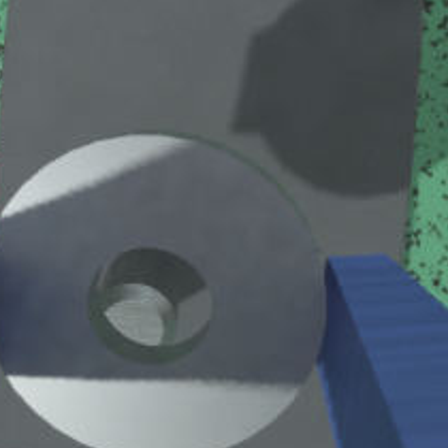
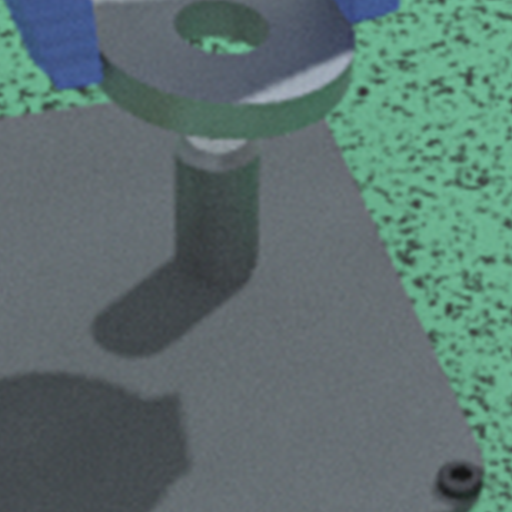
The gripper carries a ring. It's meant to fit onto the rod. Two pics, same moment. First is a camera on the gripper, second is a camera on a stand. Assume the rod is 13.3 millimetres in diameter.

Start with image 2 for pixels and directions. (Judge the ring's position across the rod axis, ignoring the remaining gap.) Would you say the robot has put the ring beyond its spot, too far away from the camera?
No
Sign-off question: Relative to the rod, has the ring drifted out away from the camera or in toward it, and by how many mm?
In toward the camera, 13 mm
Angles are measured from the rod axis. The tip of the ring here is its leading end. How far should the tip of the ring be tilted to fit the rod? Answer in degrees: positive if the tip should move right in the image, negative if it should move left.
+5.0°
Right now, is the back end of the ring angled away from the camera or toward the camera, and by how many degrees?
Away from the camera, 2.2 degrees
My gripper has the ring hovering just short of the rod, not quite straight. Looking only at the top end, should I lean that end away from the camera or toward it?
Toward the camera.
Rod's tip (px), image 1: x=131, y=329
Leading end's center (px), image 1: x=156, y=291
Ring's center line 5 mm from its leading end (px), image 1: x=150, y=304
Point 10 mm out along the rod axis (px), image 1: x=126, y=353
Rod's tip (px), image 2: x=217, y=133
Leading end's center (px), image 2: x=217, y=63
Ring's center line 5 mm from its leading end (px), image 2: x=220, y=34
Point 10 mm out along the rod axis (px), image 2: x=218, y=79
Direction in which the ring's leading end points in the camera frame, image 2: [-0.10, 0.71, 0.70]
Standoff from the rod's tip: 23 mm
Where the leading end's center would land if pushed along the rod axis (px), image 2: x=216, y=188
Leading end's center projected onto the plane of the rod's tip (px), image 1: x=163, y=247
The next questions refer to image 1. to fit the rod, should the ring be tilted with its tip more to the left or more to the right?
left
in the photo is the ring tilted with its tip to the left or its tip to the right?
right
